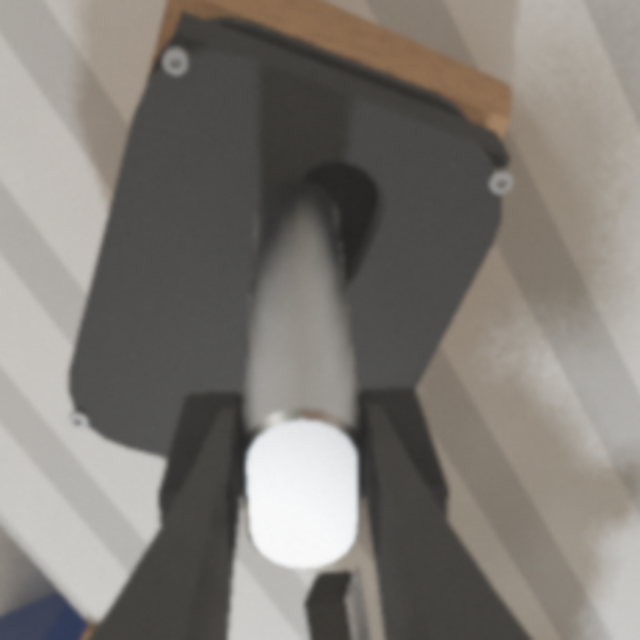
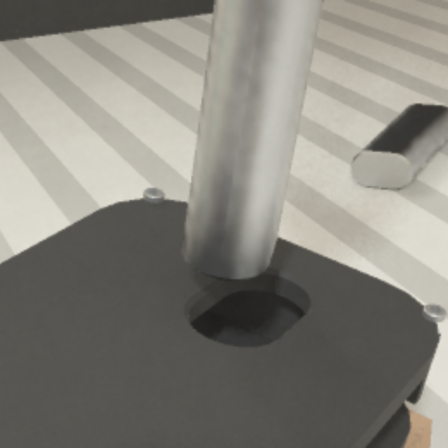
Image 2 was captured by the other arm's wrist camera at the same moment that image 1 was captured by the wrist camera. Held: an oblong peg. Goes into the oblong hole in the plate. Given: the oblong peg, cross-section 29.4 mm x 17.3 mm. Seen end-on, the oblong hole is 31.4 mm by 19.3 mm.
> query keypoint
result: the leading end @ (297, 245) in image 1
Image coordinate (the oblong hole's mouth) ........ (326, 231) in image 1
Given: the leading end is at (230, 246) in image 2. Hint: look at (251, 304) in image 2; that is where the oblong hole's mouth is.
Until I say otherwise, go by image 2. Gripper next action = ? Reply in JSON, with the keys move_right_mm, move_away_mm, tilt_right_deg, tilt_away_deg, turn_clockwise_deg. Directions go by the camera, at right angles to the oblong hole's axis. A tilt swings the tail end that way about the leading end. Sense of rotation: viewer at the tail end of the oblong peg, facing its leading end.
{"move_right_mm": 6.3, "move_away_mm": -2.6, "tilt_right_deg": 0, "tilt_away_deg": 0, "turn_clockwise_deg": 21}
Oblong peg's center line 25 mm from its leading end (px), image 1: (298, 302)
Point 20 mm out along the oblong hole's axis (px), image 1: (329, 273)
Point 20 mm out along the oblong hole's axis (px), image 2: (267, 216)
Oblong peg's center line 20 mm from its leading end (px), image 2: (245, 153)
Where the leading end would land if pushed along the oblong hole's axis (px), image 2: (222, 292)
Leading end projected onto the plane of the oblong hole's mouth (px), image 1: (296, 223)

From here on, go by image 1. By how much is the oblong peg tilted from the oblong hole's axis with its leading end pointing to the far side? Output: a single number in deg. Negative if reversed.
0

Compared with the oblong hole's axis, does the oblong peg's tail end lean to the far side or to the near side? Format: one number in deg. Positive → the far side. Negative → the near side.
0
